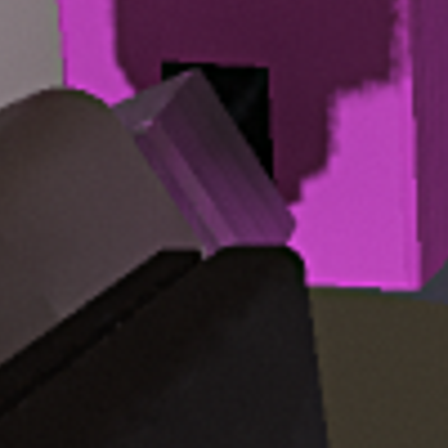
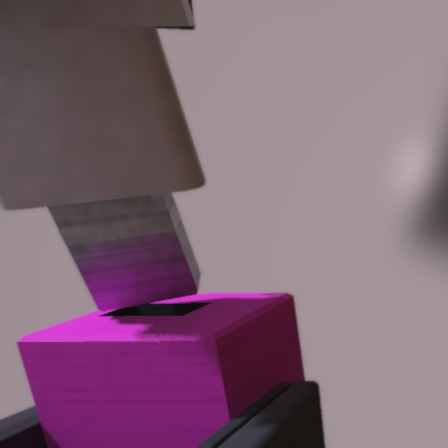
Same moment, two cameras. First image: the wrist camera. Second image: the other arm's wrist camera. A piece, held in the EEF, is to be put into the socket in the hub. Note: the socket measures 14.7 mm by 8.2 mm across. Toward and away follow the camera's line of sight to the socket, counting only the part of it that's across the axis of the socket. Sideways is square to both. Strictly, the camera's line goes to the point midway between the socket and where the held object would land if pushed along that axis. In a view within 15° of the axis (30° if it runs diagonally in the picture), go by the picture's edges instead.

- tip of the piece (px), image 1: (200, 166)
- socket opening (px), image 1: (219, 152)
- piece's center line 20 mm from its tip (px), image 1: (125, 273)
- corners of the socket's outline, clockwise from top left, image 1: (160, 60), (268, 66), (277, 242), (172, 236)
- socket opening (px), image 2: (157, 309)
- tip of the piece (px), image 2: (154, 293)
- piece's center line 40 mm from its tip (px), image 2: (49, 45)
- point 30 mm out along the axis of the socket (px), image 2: (120, 136)
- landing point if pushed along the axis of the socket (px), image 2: (157, 309)
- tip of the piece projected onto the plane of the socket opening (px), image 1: (219, 153)
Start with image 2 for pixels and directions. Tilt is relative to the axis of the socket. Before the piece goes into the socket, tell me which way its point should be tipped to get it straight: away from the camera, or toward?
Toward
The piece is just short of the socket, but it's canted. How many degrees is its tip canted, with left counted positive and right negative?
-8°
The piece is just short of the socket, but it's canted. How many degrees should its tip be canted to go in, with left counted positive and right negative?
+8°
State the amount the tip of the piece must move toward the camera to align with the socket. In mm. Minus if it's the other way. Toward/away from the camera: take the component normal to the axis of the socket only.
0.0
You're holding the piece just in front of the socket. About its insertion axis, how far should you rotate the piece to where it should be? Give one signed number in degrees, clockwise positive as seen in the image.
+26°
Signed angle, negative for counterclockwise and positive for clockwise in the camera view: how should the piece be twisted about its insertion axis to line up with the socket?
26°
